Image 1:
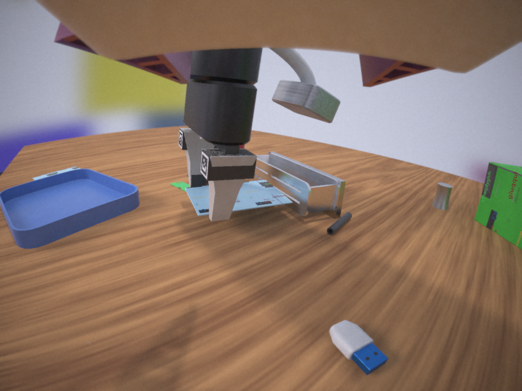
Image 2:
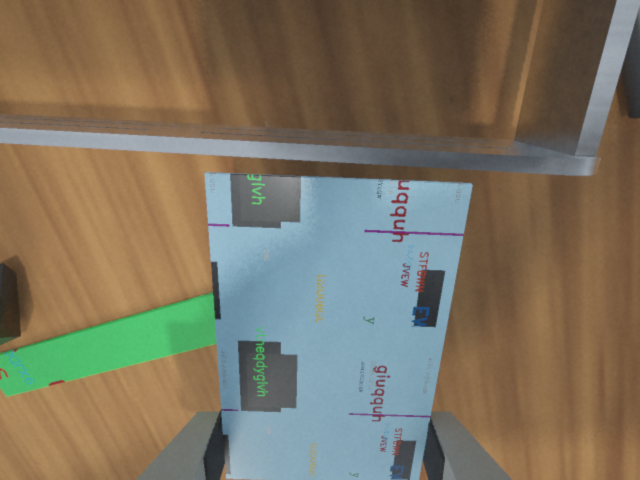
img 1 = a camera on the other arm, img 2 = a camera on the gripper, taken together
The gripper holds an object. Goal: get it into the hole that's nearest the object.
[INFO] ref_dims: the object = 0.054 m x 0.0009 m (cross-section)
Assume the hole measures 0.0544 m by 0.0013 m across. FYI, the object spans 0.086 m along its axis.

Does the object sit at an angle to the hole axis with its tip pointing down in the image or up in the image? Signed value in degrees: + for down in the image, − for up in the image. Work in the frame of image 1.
0

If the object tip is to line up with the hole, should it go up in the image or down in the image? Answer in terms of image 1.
Down

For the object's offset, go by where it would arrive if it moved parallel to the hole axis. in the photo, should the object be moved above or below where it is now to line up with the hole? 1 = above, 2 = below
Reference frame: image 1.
2

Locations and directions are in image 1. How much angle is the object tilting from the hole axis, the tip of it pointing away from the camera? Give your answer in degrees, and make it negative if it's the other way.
0

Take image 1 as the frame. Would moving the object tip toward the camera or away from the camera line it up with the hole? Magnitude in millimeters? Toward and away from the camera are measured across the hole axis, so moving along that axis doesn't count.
0.6 mm toward

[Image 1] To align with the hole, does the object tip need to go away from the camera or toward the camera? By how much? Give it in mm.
0.6 mm toward

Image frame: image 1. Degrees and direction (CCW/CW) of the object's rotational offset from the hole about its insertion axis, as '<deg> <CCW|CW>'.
6 CW

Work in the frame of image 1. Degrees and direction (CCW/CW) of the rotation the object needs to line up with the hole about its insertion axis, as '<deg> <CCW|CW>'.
6 CCW
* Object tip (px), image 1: (278, 190)
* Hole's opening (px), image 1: (283, 193)
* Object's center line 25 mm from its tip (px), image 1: (255, 193)
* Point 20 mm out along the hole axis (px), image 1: (265, 195)
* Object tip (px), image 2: (339, 177)
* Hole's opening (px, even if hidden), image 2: (350, 147)
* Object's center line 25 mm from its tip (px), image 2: (333, 288)
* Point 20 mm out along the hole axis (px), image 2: (344, 239)
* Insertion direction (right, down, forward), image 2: [0.04, -0.94, -0.35]
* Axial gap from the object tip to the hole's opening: 5.8 mm
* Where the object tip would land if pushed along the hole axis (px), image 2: (340, 148)
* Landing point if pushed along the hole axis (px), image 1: (283, 189)
